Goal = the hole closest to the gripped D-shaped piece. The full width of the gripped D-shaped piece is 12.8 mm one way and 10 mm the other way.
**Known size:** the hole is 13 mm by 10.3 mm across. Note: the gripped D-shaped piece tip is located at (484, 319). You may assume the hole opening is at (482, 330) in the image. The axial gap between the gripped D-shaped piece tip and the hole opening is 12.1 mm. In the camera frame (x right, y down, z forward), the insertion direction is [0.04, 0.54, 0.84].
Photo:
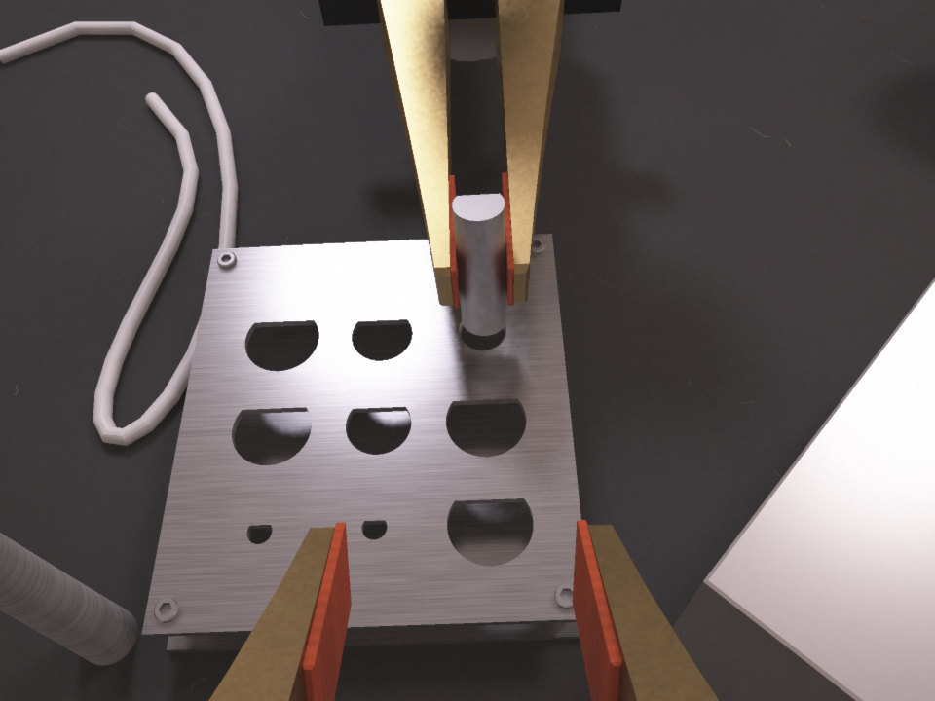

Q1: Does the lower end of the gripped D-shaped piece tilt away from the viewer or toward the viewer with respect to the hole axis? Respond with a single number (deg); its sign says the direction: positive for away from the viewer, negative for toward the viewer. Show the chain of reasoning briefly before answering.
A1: If it were straight, the gripped D-shaped piece would be seen about 35° from end-on
It's seen about 44° from end-on
Its upper end leans 44 - 35 = 9° away from the viewer, so its lower end points toward the viewer
Final answer: -9
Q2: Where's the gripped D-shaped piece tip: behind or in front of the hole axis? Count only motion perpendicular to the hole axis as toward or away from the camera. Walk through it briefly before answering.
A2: Lower end at (484, 319), hole at (482, 330)
Gap along the axis ≈ 12.1 mm
Pushed straight in, it lands at (485, 342)
Its miss has a component of 12.0 px toward the viewer
Scale that way ≈ 2.84 px/mm
Offset = 12.0 / 2.84 = 4.2 mm
Final answer: in front
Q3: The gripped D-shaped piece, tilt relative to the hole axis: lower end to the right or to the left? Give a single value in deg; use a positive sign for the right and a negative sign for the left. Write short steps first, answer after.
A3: Lower end at (484, 319)
30 mm back along its center line: (480, 236)
If it were straight, that would be at (481, 250)
The difference has a component of 0.8 px to the left
At about 4.0 px/mm, that's 0.8 / 4.0 = 0.2 mm
Its upper end leans asin(0.2 / 30) = 0° that way
Final answer: 0
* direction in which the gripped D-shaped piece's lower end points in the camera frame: [0.05, 0.66, 0.75]
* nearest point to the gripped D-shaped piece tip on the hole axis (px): (481, 306)
